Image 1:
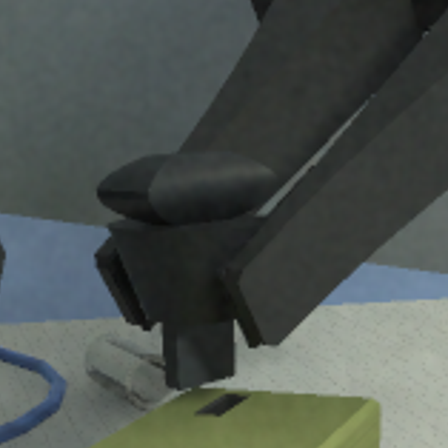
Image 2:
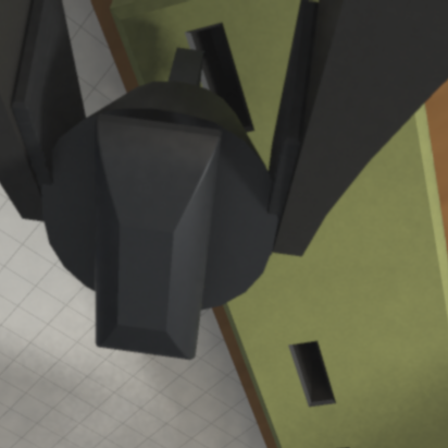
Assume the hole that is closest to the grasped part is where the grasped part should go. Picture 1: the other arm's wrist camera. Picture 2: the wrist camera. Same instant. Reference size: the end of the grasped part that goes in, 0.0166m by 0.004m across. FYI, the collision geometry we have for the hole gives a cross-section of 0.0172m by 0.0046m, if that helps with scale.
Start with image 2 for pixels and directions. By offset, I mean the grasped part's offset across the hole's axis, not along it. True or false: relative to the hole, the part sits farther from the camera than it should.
True

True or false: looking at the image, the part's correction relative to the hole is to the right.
True

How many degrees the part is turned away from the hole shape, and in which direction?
23° clockwise
